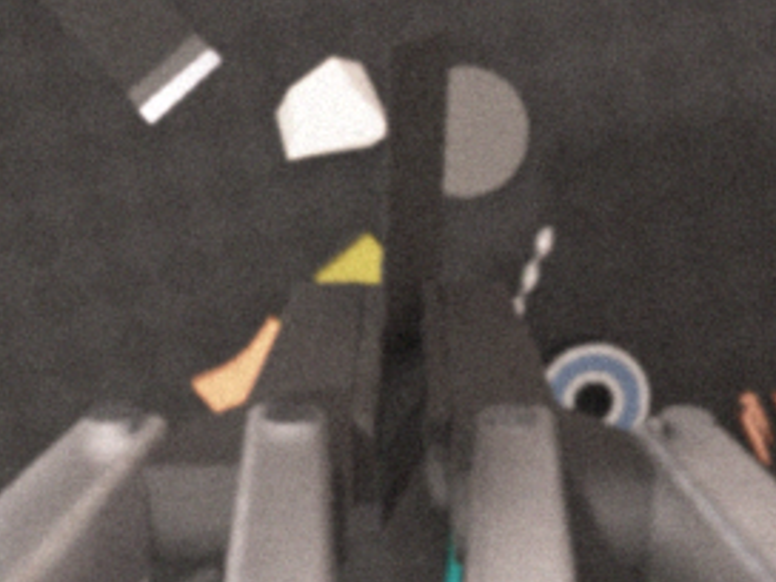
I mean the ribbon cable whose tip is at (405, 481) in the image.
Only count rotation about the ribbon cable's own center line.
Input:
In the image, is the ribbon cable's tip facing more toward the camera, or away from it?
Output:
Away
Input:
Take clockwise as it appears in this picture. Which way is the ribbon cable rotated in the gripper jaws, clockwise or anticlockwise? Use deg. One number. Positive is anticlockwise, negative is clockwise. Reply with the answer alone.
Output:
-15
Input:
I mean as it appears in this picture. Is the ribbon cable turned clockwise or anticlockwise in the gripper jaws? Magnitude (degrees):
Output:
15 degrees clockwise
